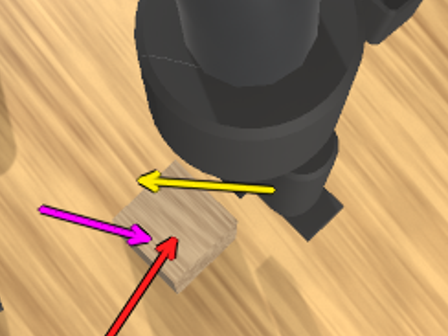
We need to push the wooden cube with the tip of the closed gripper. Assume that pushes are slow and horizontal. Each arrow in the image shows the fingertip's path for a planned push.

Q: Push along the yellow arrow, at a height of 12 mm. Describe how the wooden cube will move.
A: It slides, and turns counterclockwise by about 35° (seen from above).
